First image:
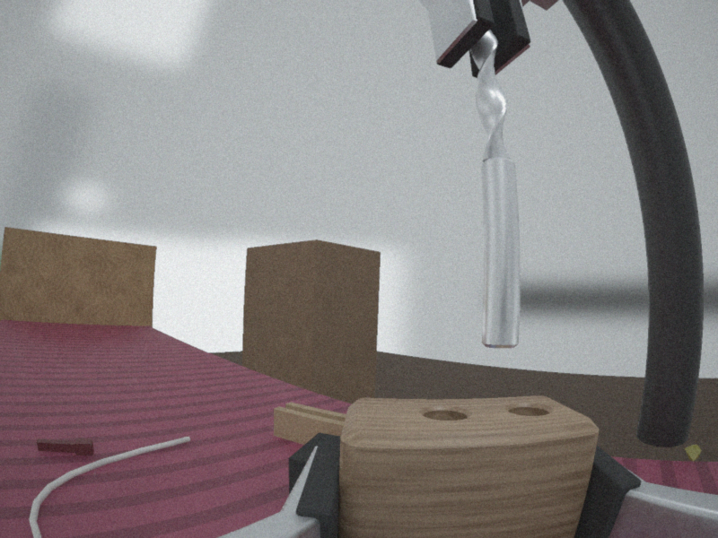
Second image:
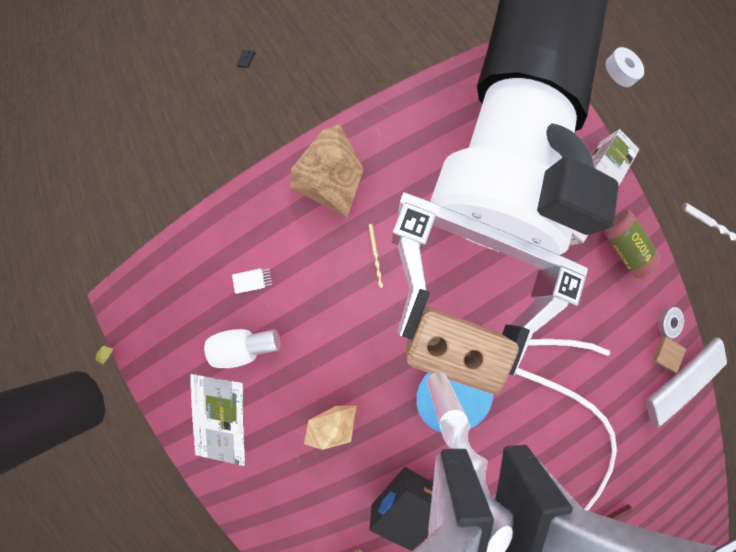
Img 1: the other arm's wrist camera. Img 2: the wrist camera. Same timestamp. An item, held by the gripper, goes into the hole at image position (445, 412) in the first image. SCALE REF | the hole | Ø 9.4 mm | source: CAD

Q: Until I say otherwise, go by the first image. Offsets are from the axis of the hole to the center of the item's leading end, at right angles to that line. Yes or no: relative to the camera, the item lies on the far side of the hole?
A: Yes
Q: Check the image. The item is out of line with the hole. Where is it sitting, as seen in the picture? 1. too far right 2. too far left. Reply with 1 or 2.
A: 1
